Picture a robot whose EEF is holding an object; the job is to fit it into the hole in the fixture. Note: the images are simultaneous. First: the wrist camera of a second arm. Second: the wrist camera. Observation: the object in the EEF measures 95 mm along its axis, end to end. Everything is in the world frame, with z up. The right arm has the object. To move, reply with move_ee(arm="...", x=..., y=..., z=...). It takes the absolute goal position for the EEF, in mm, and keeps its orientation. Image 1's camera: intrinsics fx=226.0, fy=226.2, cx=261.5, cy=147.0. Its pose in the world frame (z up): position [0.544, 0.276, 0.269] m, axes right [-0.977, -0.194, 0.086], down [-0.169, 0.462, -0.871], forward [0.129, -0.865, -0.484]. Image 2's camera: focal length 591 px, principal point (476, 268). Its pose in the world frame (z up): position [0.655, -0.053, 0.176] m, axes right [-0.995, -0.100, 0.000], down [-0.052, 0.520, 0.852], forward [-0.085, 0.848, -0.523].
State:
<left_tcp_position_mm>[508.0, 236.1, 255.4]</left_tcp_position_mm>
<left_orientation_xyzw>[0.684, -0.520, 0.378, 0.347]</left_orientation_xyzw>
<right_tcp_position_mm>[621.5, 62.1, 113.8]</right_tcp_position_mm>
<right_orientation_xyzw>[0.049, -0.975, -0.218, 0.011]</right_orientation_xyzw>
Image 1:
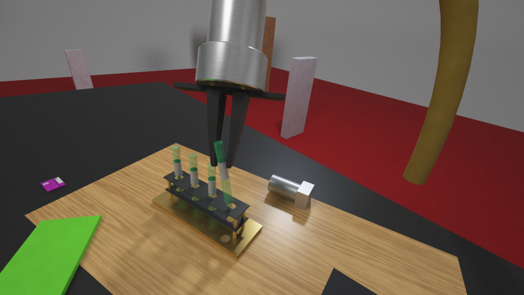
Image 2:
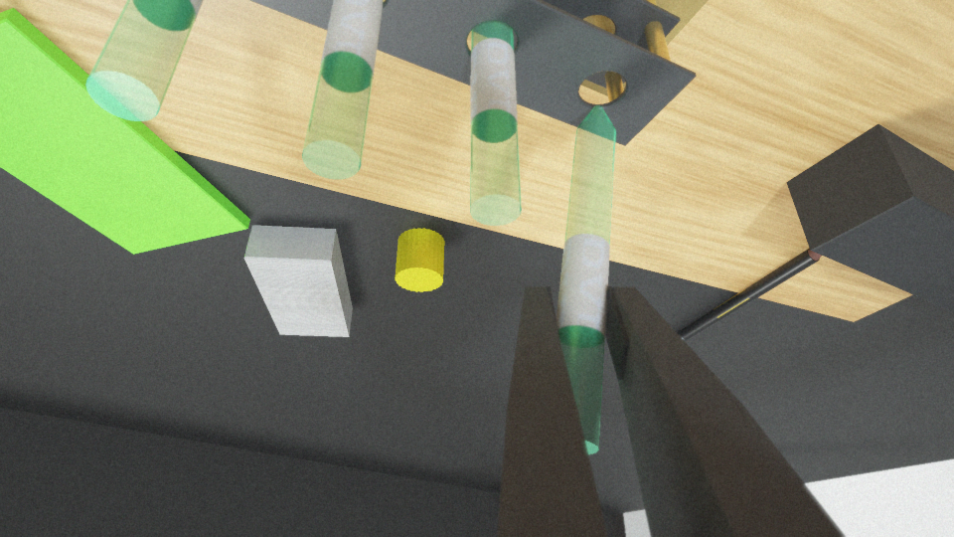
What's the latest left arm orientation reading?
[0.684, -0.520, 0.378, 0.347]

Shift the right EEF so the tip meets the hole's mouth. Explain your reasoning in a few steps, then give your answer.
Now at [621.5, 62.1, 113.8]
Move by [-0.1, -5.2, -1.5]
x: 621.5 - 0.1 = 621.4
y: 62.1 - 5.2 = 56.9
z: 113.8 - 1.5 = 112.3
=> move_ee(arm="right", x=621.4, y=56.9, z=112.3)
